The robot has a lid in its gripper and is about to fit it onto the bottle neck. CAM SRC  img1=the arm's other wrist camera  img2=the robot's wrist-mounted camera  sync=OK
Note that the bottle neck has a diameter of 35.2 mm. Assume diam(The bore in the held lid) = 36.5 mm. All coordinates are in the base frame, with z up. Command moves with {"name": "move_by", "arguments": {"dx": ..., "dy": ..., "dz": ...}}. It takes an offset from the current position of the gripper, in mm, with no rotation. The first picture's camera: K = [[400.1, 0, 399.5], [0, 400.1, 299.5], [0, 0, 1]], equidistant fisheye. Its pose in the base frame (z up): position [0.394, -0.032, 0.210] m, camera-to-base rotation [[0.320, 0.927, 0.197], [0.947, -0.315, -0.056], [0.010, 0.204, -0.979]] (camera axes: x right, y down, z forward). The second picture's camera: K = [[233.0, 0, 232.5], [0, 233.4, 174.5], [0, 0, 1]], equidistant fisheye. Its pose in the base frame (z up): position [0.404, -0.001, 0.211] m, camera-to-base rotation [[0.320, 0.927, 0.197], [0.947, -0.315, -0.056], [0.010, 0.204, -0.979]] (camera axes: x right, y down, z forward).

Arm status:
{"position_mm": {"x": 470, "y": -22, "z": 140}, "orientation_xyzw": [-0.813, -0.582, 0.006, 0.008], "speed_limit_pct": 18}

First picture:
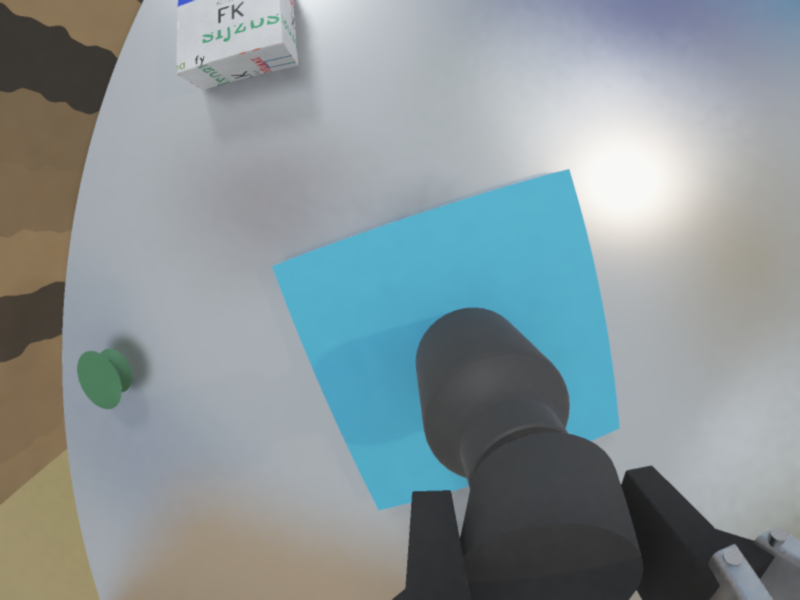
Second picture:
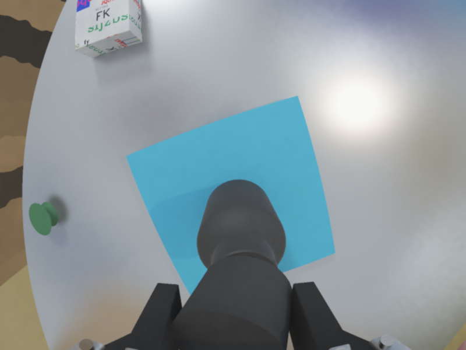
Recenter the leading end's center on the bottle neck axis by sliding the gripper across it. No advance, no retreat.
{"name": "move_by", "arguments": {"dx": 4, "dy": -1, "dz": 0}}

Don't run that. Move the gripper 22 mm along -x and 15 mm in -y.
{"name": "move_by", "arguments": {"dx": -22, "dy": -15, "dz": 0}}
